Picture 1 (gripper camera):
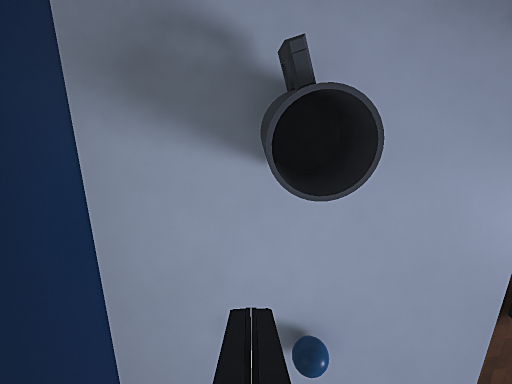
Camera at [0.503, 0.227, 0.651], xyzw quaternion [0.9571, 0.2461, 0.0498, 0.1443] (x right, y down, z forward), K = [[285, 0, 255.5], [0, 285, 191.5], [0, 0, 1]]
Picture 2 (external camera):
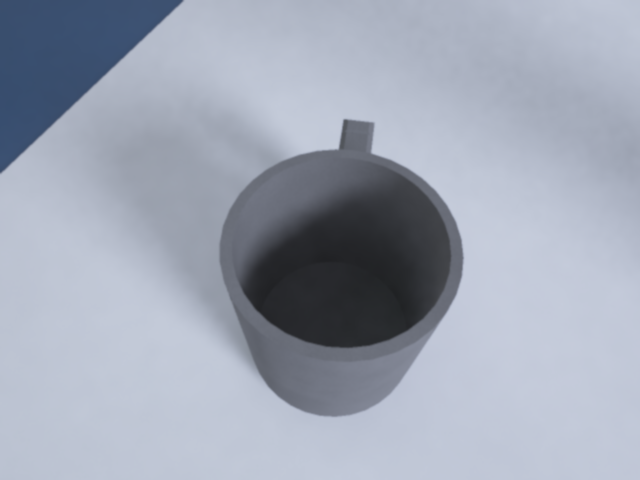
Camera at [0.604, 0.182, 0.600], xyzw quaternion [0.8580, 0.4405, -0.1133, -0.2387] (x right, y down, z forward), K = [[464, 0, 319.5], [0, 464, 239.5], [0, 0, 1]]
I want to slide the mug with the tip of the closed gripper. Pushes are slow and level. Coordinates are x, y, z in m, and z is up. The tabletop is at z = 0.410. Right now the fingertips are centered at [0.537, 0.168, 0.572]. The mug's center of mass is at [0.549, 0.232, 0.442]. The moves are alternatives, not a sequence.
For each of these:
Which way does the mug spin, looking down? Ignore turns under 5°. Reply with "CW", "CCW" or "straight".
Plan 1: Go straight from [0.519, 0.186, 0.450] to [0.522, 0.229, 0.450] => CW
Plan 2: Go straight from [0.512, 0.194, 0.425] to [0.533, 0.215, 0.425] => straight
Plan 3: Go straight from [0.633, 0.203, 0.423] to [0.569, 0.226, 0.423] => straight
